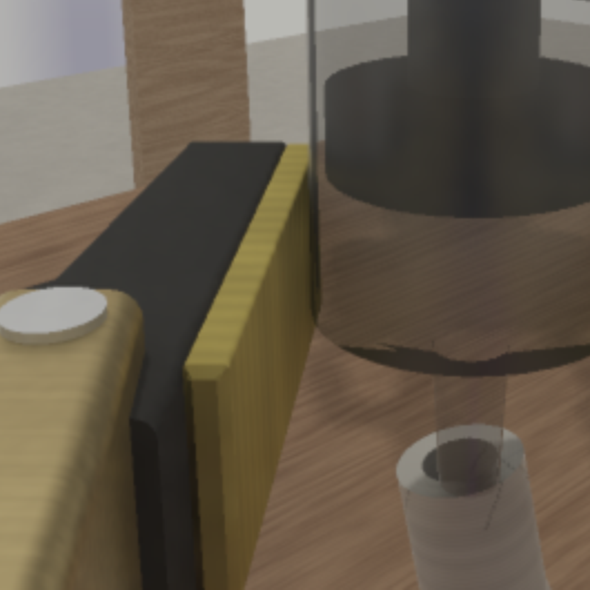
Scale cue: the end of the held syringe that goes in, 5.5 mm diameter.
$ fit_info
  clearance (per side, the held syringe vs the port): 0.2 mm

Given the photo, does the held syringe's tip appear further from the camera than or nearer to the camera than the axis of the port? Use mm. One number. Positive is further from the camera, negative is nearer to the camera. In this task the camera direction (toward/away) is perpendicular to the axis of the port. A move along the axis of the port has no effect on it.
-4
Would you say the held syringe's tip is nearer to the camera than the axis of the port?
yes
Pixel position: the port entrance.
[460, 459]
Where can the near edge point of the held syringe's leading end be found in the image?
[472, 497]
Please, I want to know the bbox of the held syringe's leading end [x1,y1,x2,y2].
[438, 464, 499, 497]
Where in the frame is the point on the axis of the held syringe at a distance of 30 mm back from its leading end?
[473, 71]
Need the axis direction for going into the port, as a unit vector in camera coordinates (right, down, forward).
[0.16, 0.96, 0.22]
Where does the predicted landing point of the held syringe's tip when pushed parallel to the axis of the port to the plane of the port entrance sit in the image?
[469, 486]
